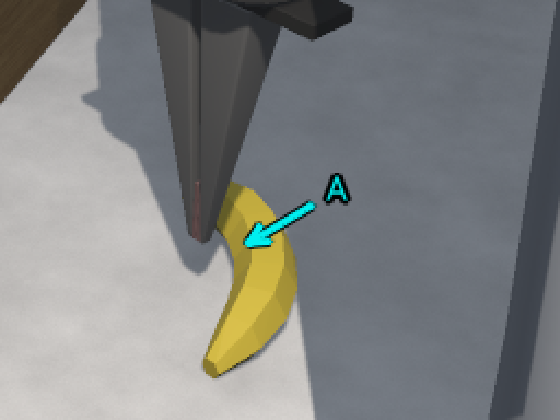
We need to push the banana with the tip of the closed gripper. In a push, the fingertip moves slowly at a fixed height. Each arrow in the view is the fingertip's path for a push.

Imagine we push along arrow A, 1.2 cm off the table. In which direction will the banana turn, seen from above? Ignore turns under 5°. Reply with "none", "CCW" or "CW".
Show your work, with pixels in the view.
The push goes from (311, 205) to (249, 242).
In the view, it goes mostly left.
The center of mass is at (249, 261).
The push's line passes above the center of mass.
Pushing left, above the center of mass, turns it counterclockwise.
Answer: CCW
